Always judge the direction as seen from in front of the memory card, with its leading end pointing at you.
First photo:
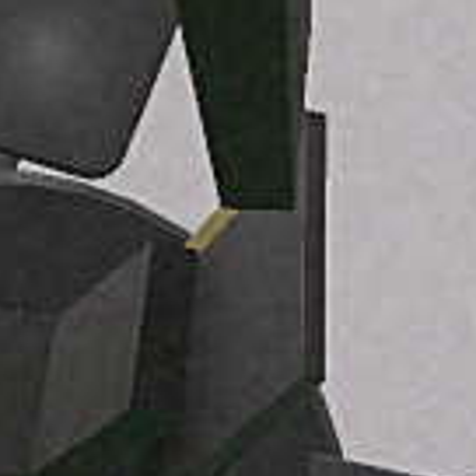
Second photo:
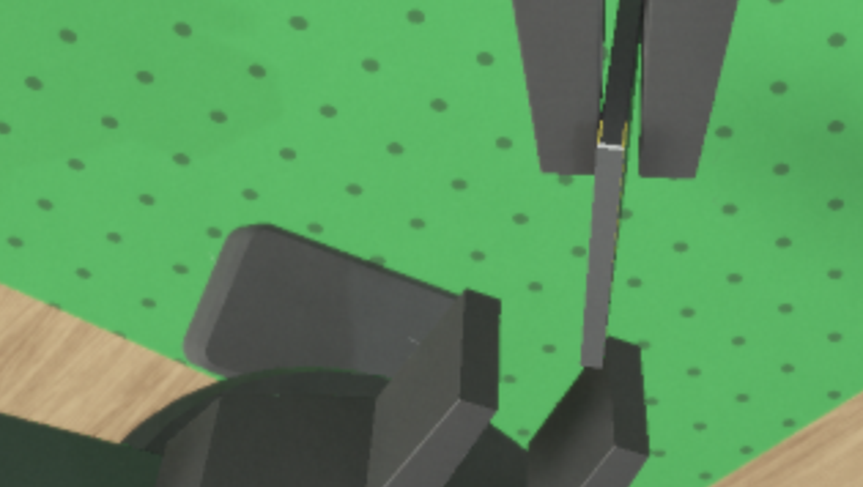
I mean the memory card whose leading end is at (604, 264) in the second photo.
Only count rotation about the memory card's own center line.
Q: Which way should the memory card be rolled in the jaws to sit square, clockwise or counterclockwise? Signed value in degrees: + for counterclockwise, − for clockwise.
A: -4
